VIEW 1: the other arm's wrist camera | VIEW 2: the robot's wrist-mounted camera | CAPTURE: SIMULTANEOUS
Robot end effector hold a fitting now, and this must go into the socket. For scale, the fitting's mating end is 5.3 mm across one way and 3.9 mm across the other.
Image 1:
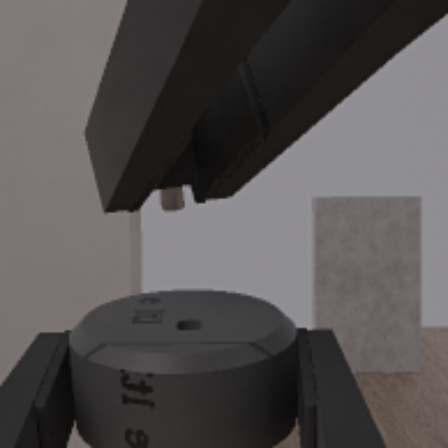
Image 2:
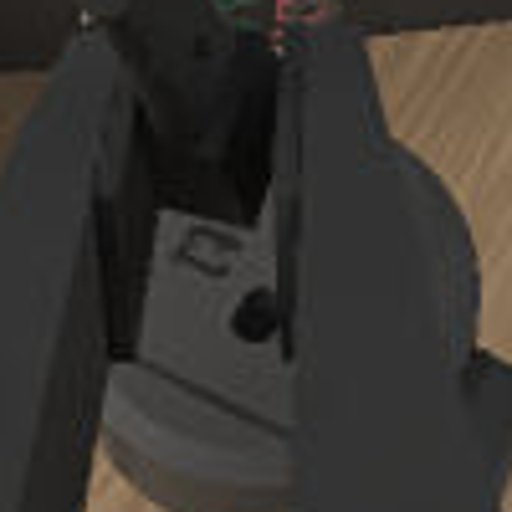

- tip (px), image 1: x=172, y=206
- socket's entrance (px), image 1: x=189, y=325
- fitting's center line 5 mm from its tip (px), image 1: x=169, y=178
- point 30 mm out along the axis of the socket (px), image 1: x=183, y=149
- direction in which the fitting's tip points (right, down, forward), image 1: [0.09, 0.95, 0.30]
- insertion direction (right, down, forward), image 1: [0.02, 0.99, 0.16]
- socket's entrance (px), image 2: x=259, y=314
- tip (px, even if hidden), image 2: x=242, y=174
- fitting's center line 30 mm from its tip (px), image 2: x=161, y=16
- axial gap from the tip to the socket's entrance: 20 mm
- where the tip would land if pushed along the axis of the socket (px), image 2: x=256, y=273
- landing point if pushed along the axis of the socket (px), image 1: x=177, y=318
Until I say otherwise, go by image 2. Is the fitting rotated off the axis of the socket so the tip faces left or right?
right
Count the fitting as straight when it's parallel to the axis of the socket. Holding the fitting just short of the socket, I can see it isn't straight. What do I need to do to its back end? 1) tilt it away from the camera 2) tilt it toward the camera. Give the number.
1
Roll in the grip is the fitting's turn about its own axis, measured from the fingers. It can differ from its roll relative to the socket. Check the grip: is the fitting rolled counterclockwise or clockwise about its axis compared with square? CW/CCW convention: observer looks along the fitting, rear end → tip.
clockwise
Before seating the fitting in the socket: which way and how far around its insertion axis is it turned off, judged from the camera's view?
counterclockwise 10°
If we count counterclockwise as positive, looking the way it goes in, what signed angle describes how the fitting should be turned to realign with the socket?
-10°
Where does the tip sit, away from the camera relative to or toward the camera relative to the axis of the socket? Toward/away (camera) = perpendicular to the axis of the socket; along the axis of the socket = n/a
away
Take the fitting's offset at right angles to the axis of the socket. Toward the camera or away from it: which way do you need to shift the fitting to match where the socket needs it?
Toward
